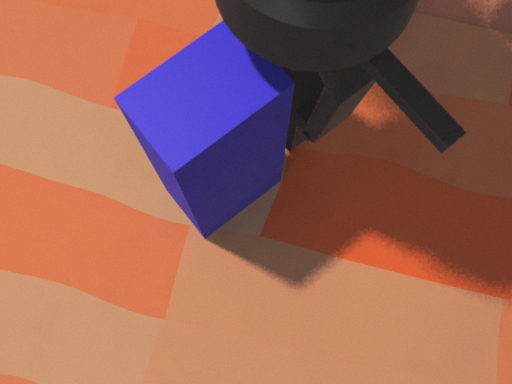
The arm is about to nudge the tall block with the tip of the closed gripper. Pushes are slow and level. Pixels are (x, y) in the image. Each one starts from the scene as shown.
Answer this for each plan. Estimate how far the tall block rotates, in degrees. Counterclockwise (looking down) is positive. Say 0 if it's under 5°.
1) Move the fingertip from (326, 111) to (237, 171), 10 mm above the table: 0
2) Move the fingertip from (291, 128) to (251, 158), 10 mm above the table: 0
